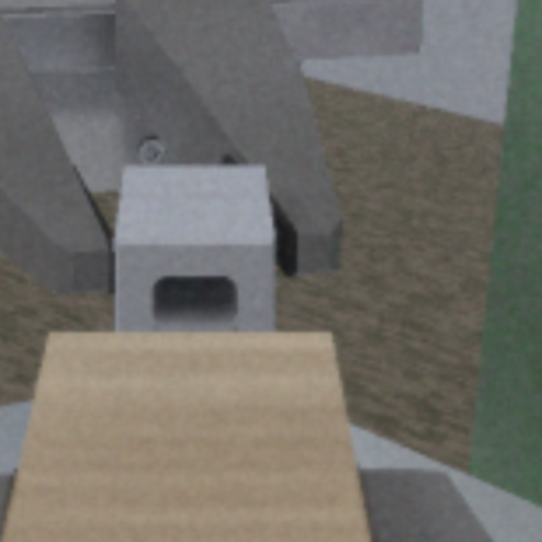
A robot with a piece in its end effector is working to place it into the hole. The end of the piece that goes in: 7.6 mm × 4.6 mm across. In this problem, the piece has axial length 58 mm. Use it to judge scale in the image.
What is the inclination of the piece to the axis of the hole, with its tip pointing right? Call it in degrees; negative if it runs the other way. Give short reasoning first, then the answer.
Tip at [191, 349]
20 mm back along its center line: [189, 465]
If it were straight, that would be at [191, 465]
The difference has a component of 1.5 px left
At about 15.06 px/mm, that's 1.5 / 15.06 = 0.1 mm
Its back end leans asin(0.1 / 20) = 0° that way
So: 0
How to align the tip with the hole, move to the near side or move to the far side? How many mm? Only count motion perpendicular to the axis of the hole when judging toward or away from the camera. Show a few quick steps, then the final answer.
Tip at [191, 349], hole at [194, 301]
Gap along the axis ≈ 33.8 mm
Pushed straight in, it lands at [192, 214]
Its miss has a component of 87.1 px to the near side
Scale that way ≈ 9.8 px/mm
Offset = 87.1 / 9.8 = 8.9 mm
So: Far side, 8.9 mm
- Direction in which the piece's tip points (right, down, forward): [-0.04, -0.20, 0.98]
